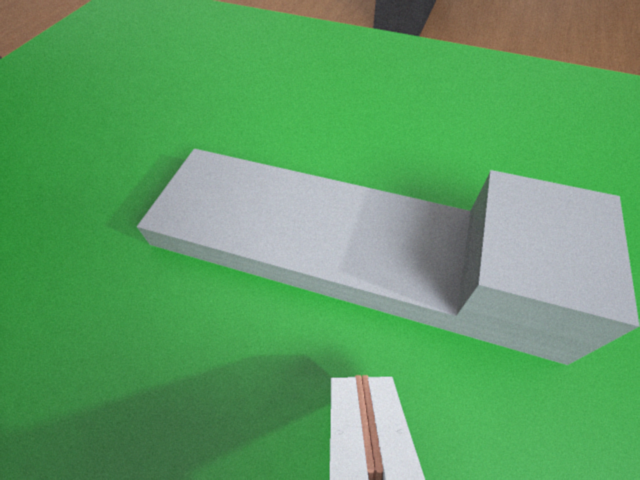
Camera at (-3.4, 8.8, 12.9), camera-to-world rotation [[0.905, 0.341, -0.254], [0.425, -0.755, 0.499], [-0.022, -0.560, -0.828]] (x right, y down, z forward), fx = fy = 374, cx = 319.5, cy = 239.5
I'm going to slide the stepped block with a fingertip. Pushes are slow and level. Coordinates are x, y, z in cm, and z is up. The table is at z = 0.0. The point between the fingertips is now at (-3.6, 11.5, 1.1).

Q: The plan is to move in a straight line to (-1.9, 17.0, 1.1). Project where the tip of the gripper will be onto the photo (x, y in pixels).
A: (459, 266)

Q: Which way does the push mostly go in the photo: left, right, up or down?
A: up

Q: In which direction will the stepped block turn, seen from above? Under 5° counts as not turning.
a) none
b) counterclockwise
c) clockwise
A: b

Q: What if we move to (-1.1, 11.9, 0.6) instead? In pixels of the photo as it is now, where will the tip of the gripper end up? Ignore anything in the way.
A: (442, 417)

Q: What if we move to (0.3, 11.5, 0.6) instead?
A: (487, 453)
